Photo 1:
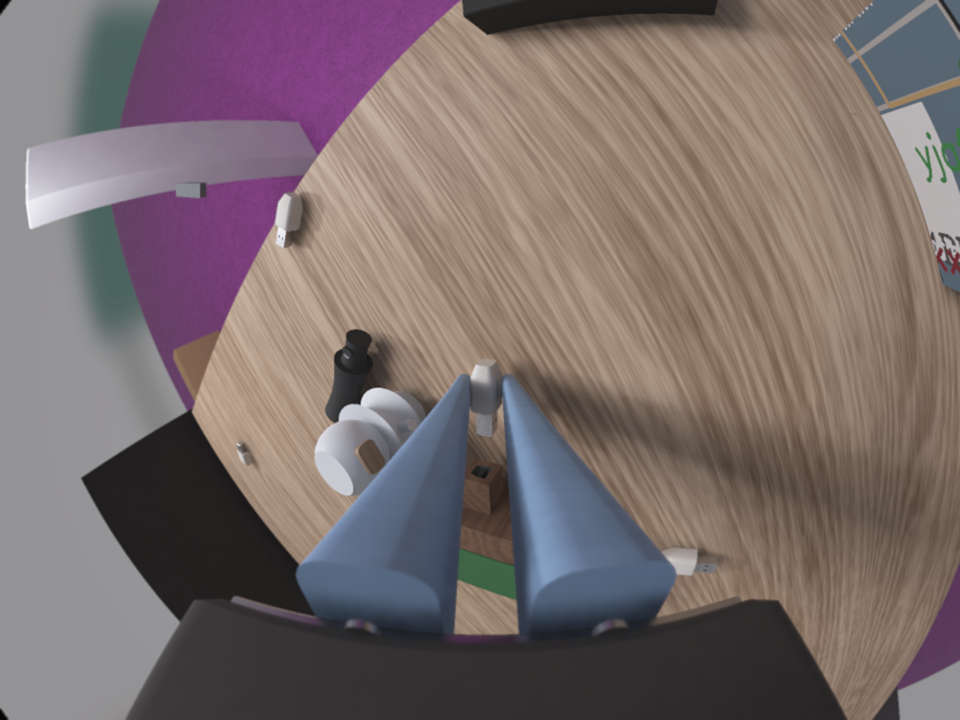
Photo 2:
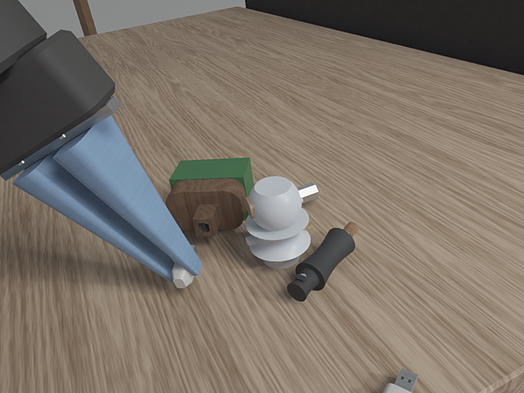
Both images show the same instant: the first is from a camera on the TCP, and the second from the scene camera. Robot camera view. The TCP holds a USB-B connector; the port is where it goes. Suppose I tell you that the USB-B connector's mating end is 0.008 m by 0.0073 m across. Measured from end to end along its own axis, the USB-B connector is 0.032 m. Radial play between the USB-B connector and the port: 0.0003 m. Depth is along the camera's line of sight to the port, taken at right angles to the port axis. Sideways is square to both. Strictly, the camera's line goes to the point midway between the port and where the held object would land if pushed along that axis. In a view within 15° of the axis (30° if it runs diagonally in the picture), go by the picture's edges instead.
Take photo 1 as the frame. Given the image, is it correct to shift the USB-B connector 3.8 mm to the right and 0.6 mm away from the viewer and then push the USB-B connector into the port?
Not yet. That move goes the wrong way. Swing the USB-B connector's rear end 3° to the left and 5° toward the viewer, pivoting on its tip. Twist it 8° clockwise, as seen from its rear end. Shift the USB-B connector 3.8 mm to the left and 0.6 mm away from the viewer. Then slide it straight in.
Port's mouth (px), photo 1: (481,471)
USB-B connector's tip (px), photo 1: (486,432)
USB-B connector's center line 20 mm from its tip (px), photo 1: (486,389)
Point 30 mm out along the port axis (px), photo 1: (476,417)
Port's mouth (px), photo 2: (204,227)
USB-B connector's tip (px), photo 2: (191,248)
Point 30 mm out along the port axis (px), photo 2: (193,254)
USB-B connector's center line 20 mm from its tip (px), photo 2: (184,269)
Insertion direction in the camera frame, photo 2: [0.13, -0.54, 0.83]
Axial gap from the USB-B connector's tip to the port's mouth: 22.6 mm
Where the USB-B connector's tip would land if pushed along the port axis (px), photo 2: (199,229)
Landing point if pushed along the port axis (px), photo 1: (489,471)
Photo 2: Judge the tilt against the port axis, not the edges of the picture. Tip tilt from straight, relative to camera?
5° toward the camera.
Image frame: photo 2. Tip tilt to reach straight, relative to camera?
5° away from the camera.
